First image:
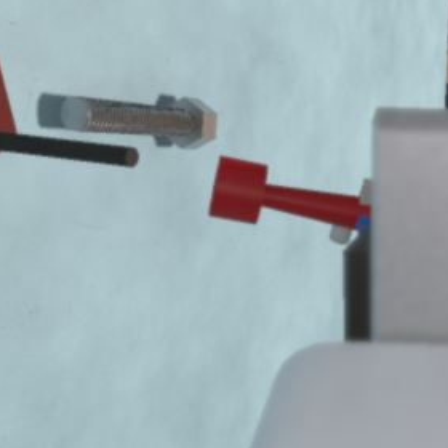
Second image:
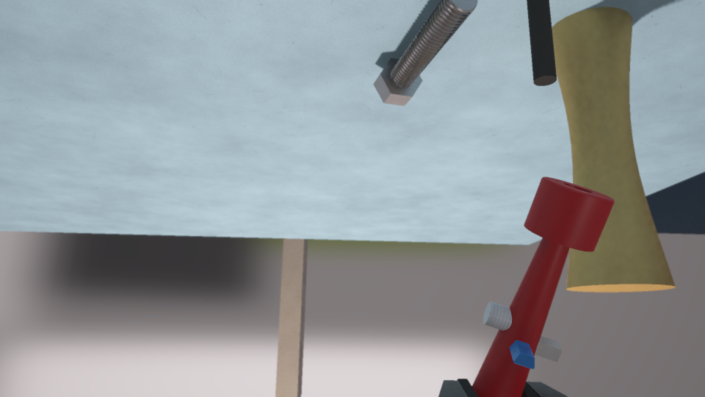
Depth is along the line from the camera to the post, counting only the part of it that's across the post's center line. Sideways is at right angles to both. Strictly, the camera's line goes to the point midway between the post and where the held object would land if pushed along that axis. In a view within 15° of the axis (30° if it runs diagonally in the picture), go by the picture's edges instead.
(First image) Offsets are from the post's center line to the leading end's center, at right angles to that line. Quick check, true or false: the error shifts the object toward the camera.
True

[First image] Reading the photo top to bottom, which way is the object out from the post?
Toward the bottom

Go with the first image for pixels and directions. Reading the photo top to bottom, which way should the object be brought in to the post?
Toward the top

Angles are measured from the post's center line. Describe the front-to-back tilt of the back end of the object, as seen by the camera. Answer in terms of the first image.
Leaning away from the camera

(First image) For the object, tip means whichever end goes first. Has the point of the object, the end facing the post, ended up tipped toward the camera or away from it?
Toward the camera

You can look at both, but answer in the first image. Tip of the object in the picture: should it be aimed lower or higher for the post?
lower

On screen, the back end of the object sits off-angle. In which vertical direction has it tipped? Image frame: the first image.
Down
